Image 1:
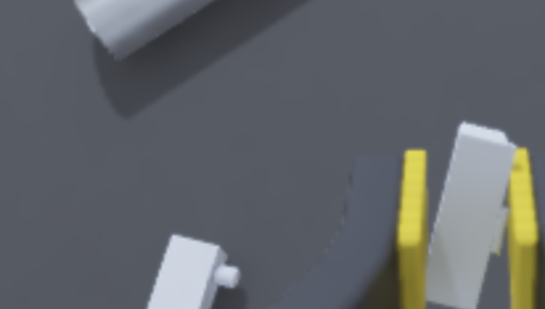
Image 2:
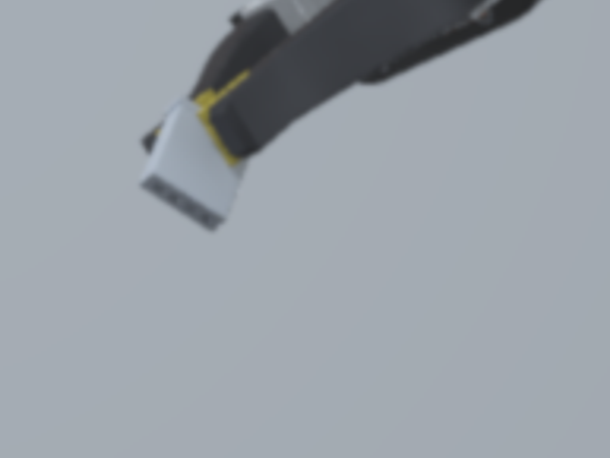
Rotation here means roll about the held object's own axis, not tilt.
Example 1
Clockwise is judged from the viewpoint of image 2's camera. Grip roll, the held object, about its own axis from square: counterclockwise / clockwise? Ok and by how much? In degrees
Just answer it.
15° counterclockwise
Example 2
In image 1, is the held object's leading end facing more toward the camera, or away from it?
away
